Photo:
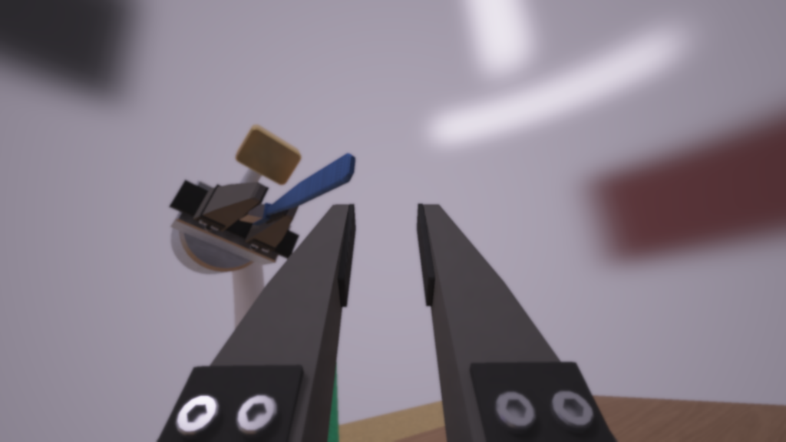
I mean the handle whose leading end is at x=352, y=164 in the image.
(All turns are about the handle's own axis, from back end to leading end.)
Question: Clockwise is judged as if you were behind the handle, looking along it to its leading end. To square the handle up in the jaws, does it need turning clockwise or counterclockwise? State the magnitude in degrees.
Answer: Counterclockwise, 14.8°

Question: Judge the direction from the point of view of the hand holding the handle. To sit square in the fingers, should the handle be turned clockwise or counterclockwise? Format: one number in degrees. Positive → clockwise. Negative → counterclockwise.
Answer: -14.8

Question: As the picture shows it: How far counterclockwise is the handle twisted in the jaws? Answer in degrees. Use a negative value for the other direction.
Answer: 14.8

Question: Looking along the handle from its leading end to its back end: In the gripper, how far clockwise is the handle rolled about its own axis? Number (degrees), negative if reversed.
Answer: -14.8
